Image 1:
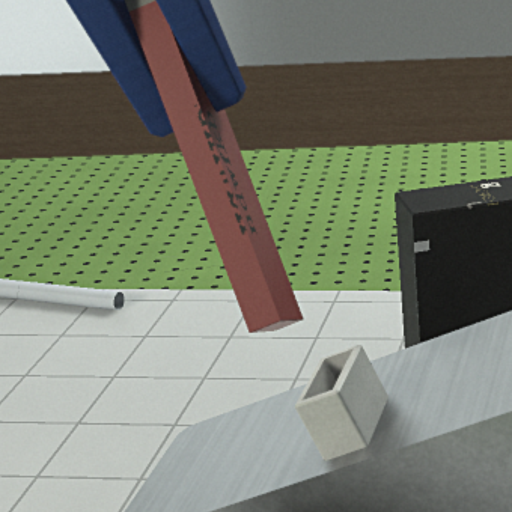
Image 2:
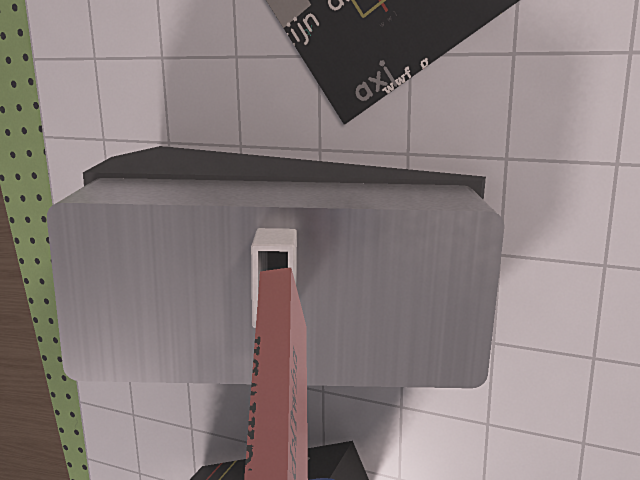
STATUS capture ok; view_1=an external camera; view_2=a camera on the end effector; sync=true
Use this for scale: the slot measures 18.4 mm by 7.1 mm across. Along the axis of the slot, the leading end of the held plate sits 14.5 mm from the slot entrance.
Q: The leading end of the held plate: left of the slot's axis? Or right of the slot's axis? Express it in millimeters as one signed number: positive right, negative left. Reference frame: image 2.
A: 2.9
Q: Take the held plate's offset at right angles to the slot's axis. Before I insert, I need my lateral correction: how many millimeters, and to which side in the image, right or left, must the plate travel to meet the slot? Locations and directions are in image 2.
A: 2.9 mm, left
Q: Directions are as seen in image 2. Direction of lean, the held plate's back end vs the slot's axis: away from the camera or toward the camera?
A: away
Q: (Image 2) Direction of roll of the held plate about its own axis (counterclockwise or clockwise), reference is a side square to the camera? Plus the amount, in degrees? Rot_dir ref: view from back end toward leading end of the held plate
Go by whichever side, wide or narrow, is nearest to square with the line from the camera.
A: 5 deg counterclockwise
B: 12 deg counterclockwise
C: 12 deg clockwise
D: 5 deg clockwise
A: B
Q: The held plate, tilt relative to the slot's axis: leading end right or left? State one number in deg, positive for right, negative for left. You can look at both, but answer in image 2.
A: -5
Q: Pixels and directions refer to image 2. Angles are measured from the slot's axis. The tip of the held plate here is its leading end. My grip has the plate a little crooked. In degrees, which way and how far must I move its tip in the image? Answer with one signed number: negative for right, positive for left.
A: -5°
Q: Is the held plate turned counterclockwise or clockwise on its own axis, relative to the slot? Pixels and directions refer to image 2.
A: counterclockwise
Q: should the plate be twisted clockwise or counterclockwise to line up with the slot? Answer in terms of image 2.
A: clockwise
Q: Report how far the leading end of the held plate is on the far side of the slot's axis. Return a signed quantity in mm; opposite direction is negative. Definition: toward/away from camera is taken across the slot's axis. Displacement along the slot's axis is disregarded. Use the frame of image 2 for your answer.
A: -3.5
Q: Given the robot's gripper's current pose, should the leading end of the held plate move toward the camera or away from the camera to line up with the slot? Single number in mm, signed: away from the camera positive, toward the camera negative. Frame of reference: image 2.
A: 3.5
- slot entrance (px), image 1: [328, 373]
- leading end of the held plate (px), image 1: [277, 326]
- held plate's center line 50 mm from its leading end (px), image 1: [191, 97]
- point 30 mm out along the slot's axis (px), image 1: [260, 248]
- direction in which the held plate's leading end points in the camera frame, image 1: [0.36, 0.93, -0.05]
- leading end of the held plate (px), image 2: [284, 299]
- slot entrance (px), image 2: [272, 287]
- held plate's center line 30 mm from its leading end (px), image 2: [280, 416]
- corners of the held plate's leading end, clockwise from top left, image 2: [259, 270], [291, 266], [306, 325], [277, 329]
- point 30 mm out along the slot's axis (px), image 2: [262, 344]
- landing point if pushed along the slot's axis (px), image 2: [287, 276]
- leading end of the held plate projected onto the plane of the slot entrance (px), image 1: [310, 385]
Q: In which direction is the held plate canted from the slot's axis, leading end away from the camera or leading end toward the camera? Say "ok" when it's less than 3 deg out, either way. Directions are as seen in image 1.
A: toward
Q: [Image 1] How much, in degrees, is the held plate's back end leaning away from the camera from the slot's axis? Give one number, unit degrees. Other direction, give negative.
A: 21
